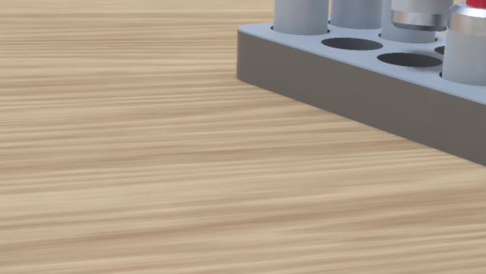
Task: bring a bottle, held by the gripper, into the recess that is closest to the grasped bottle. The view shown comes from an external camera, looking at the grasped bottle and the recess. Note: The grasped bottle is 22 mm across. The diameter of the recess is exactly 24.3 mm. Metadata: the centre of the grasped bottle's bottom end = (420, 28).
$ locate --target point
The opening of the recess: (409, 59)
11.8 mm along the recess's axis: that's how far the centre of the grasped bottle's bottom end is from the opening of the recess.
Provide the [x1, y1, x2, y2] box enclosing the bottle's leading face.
[395, 26, 444, 31]
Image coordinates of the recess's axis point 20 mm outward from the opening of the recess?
(414, 4)
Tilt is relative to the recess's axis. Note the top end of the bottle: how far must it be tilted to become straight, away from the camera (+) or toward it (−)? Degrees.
-6°
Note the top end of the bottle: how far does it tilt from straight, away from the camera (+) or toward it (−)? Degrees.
6°
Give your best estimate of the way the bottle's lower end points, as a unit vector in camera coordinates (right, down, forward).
[-0.07, 0.96, 0.27]
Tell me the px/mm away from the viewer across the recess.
0.6
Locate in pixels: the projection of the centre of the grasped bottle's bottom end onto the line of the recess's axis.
(412, 27)
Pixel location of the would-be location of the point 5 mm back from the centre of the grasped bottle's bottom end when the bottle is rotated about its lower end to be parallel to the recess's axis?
(421, 14)
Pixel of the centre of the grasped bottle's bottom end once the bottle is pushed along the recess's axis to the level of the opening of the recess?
(417, 61)
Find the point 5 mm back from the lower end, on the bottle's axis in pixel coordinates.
(421, 14)
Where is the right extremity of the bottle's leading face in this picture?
(445, 30)
